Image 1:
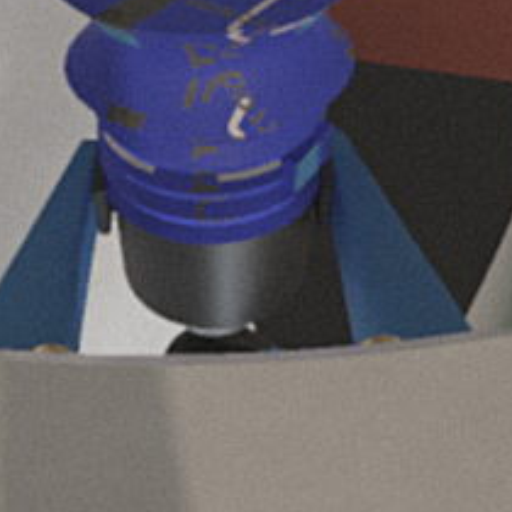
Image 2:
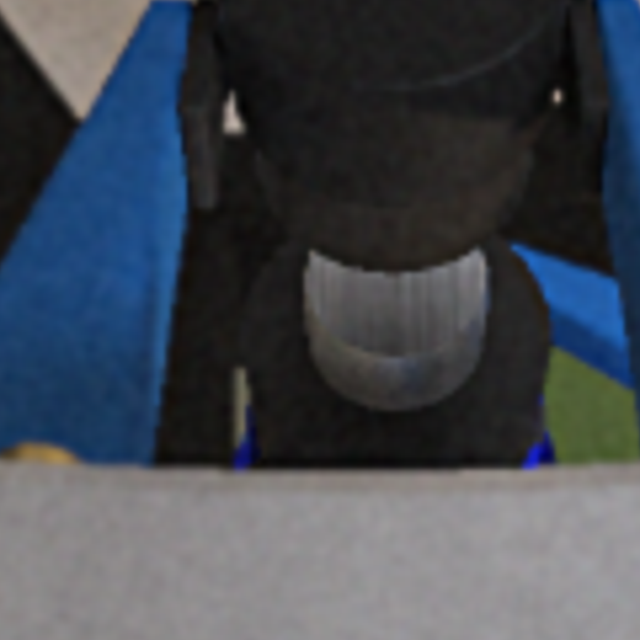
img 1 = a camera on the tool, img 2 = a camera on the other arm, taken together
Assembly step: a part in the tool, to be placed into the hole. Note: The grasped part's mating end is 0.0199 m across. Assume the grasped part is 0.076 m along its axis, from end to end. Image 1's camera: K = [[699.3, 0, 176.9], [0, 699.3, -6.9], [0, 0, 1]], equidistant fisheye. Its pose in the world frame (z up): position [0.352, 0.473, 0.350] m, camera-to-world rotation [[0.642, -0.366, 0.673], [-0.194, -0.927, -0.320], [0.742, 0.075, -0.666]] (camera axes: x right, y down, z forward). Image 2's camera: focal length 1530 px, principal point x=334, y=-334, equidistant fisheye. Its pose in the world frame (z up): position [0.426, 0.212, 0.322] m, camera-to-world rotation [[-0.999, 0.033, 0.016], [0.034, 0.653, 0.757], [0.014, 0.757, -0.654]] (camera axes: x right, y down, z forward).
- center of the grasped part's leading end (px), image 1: x=215, y=299
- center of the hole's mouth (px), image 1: x=217, y=361
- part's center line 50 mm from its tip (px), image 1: x=210, y=103
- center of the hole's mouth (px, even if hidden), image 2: x=394, y=158
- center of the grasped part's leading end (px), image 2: x=395, y=278
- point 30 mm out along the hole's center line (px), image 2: x=395, y=303
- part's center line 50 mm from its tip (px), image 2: x=395, y=451
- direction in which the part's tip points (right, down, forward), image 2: [-0.03, -0.78, -0.62]
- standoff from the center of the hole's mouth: 24 mm
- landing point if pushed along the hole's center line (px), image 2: x=394, y=159
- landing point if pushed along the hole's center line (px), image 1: x=217, y=362
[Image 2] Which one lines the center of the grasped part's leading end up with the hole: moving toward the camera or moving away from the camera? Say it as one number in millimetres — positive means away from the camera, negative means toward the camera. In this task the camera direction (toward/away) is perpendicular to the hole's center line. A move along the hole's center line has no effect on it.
0
